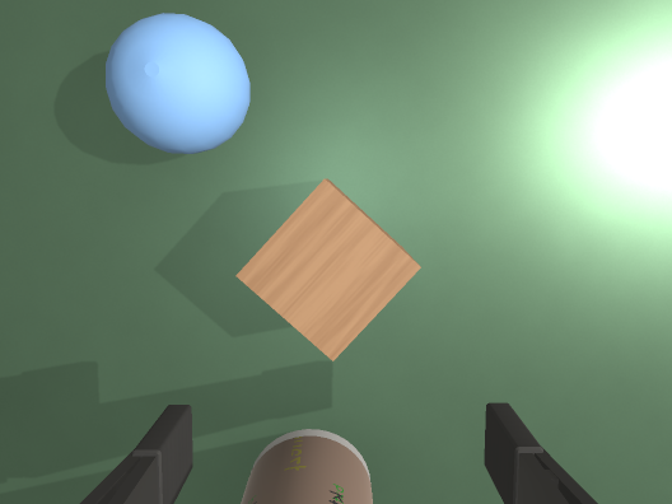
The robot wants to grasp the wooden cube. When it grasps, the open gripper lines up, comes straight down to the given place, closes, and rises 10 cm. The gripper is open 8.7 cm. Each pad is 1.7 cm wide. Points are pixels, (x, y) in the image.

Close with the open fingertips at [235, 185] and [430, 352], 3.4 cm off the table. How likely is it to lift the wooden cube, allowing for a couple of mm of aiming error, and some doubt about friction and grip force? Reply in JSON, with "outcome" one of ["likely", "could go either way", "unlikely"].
{"outcome": "likely"}
